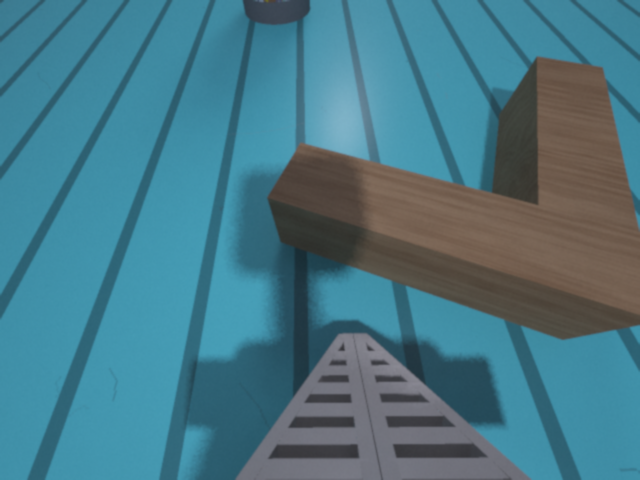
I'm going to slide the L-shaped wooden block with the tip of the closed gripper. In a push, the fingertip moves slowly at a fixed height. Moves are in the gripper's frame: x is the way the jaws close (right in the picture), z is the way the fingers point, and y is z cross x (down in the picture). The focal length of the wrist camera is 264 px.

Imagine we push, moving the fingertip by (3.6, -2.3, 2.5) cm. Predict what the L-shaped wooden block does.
It slides along with almost no turn.

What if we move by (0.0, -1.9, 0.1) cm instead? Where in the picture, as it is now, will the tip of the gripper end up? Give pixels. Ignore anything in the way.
(352, 288)

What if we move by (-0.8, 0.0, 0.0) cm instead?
(328, 340)
